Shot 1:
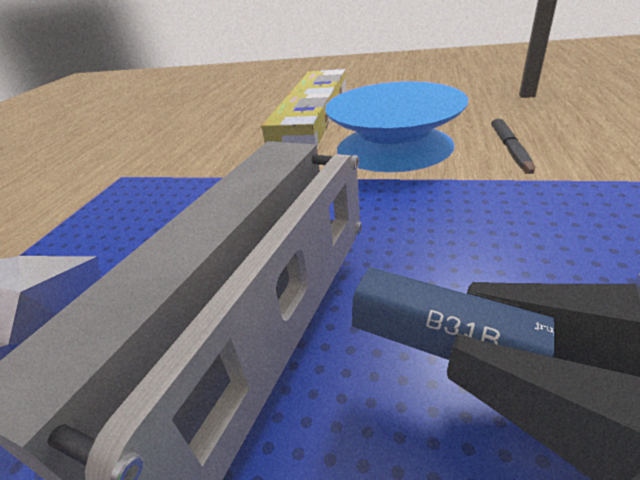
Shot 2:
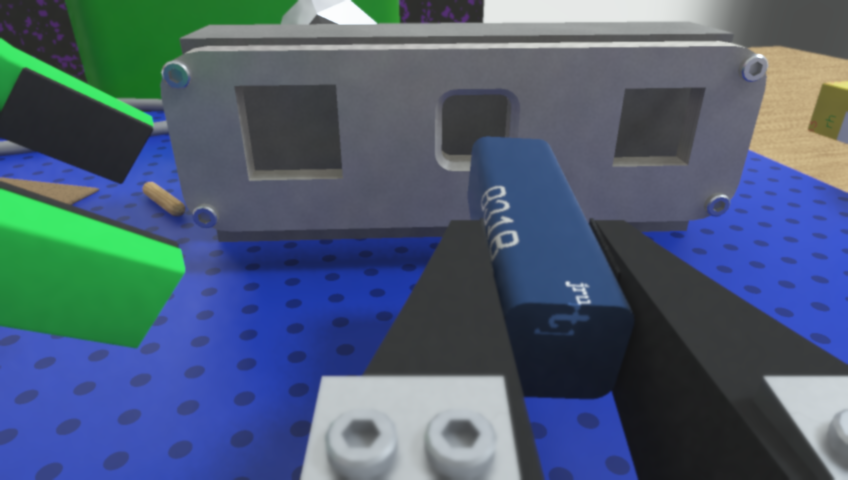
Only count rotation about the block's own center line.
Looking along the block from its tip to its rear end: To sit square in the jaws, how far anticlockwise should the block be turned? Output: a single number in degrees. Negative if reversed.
-3

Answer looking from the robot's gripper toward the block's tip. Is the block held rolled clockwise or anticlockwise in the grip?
clockwise
